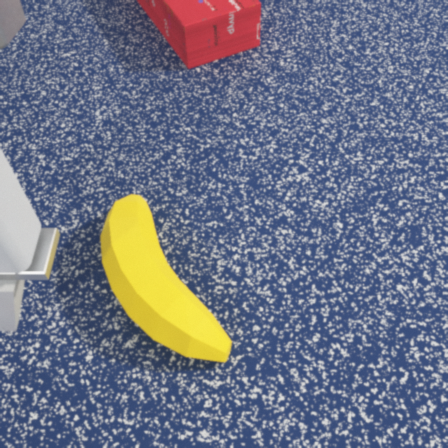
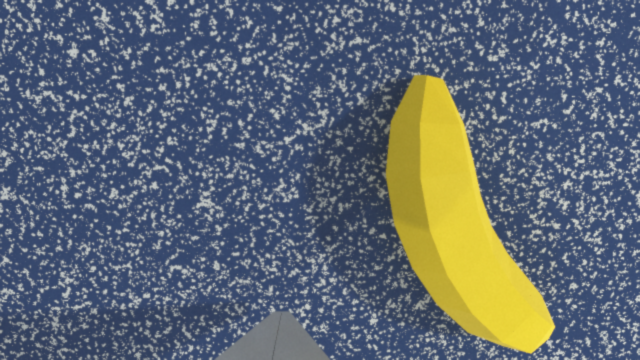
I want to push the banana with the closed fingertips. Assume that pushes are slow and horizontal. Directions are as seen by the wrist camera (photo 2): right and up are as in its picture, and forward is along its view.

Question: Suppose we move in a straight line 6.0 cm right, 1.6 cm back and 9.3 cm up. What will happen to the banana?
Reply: It slides, and turns clockwise by about 15° (seen from above).
